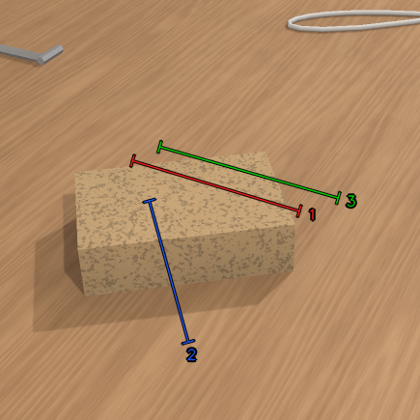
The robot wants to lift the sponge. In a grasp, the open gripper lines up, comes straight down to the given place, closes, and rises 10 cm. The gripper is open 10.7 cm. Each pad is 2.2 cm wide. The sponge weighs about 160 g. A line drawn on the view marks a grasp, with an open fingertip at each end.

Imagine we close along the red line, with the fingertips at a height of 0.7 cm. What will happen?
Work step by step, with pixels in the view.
Open fingertips: [132, 160] and [299, 211]
Way in: clear.
The fingers overlap it by 2.2 cm from their tips.
They meet a corner or a slope.
That's too steep for friction to hold.
Answer: It slips out as the fingers close.
